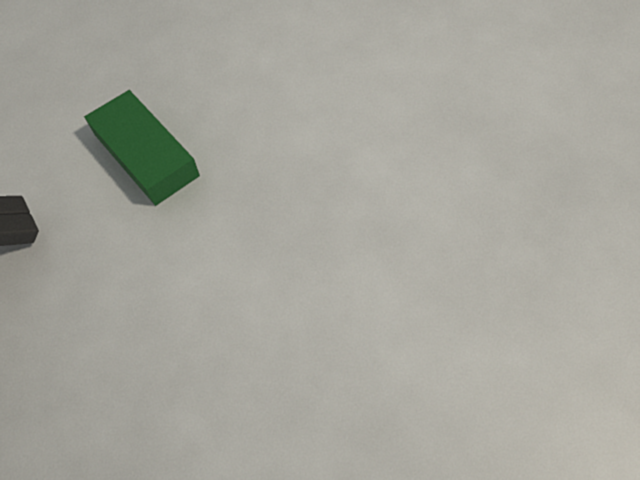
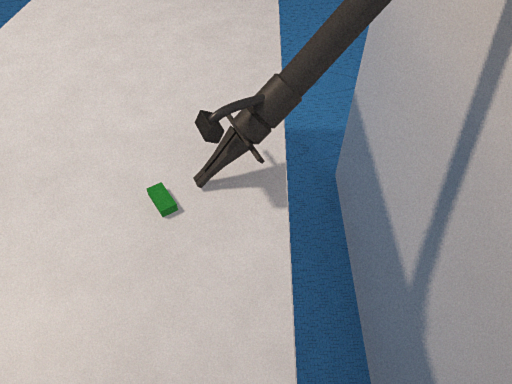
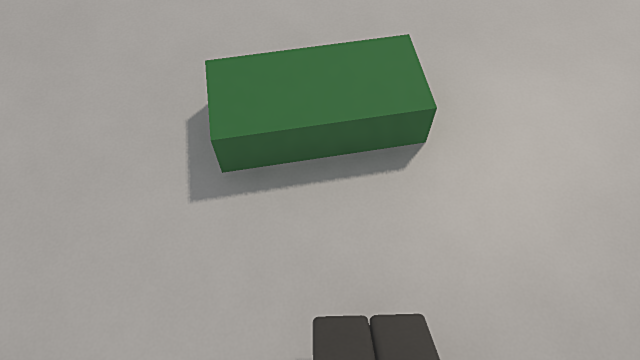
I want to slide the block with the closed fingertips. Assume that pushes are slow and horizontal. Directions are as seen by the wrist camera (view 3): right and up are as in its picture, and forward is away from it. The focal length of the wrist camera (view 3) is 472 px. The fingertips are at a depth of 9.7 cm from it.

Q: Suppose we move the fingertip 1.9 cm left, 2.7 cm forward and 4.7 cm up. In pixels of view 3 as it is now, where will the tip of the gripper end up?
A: (284, 121)

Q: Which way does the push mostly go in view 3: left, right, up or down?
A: up

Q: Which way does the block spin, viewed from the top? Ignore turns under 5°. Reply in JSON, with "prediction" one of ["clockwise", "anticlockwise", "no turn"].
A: {"prediction": "clockwise"}

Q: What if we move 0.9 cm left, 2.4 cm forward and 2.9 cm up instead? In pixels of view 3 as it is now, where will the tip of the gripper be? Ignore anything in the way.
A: (322, 188)
